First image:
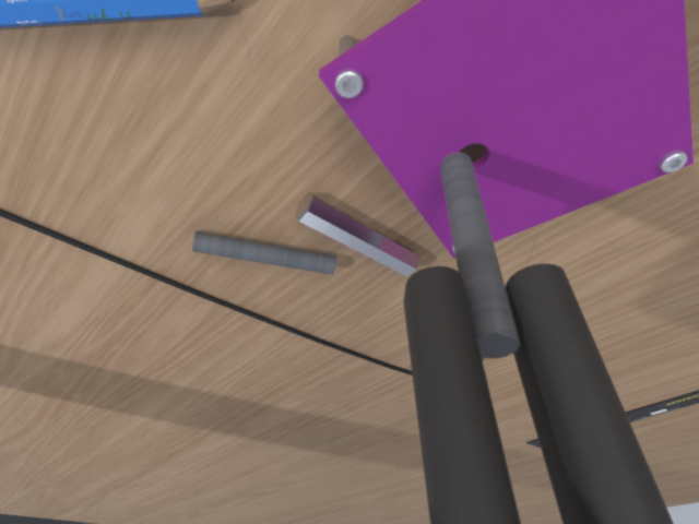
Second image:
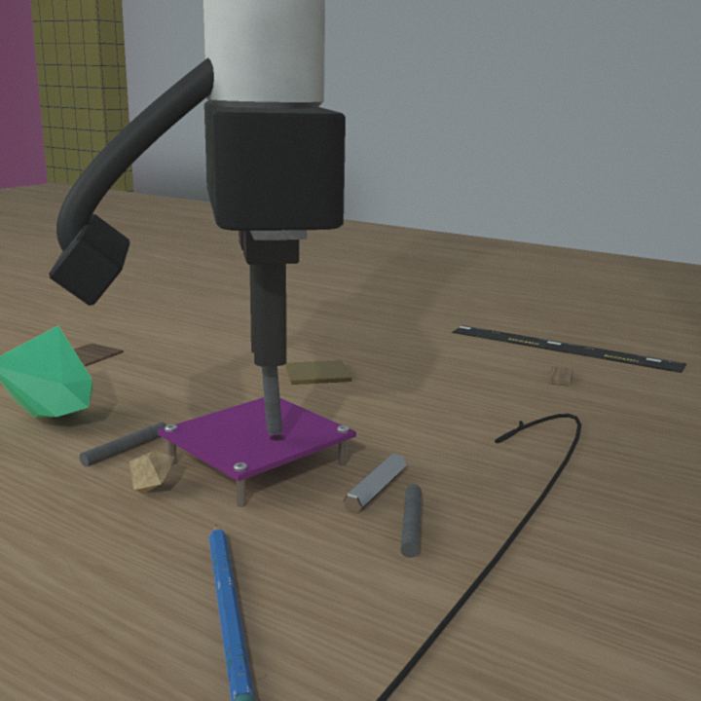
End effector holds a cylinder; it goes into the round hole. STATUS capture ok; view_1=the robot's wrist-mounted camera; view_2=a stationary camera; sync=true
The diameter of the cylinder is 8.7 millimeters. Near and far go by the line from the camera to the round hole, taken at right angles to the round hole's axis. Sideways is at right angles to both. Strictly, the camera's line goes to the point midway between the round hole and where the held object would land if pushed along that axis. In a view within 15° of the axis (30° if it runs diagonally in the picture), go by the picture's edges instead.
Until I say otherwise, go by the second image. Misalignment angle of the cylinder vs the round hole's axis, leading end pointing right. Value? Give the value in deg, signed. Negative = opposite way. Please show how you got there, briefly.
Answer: Leading end at (274,431)
30 mm back along its center line: (270,382)
If it were straight, that would be at (274,381)
The difference has a component of 3.6 px left
At about 1.83 px/mm, that's 3.6 / 1.83 = 2.0 mm
Its rear end leans asin(2.0 / 30) = 4° that way, so its leading end points right
Answer: 4
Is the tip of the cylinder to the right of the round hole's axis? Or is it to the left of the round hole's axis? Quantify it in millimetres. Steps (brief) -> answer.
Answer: Leading end at (274,431), round hole at (278,437)
Gap along the axis ≈ 7.2 mm
Pushed straight in, it lands at (275,442)
Its miss has a component of 3.3 px left
Scale that way ≈ 1.77 px/mm
Offset = 3.3 / 1.77 = 1.9 mm
Answer: 1.9 mm left
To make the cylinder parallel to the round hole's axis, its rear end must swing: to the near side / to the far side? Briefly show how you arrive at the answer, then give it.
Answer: If it were straight, the cylinder would be seen about 66° from end-on
It's seen about 62° from end-on
Its rear end leans 66 - 62 = 4° to the near side, so its leading end points to the far side
Answer: Far side
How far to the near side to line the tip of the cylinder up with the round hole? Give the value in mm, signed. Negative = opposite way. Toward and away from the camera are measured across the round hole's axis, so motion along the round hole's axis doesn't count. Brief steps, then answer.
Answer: The second image: leading end at (274,431), round hole at (278,437)
The first image: leading end at (456,166), round hole at (473,157)
Let g be the gap along the axis, d the offset away from the second image's camera, and s the offset to the right in the second image
s ≈ -1.9 mm
In the second image it looks 3.7 mm out along the axis: 0.91 g + 0.41 d = 3.7
In the first image it looks -5.0 mm across the axis (right is positive): 0.85 d - 0.52 s = -5.0
Solving: g = 7.2 mm, d = -7.0 mm
Answer: -7.0
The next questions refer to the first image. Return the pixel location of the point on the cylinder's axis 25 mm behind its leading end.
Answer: (468,224)
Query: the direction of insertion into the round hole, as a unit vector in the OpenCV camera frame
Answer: [-0.02, -0.77, 0.64]
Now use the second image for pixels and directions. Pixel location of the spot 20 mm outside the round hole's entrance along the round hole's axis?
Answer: (278,405)
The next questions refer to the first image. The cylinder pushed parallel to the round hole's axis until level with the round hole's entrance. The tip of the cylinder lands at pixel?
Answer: (451,150)
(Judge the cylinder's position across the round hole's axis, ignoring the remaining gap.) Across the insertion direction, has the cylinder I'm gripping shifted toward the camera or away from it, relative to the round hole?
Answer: It has shifted toward the camera.
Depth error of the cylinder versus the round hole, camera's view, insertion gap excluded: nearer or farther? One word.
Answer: nearer
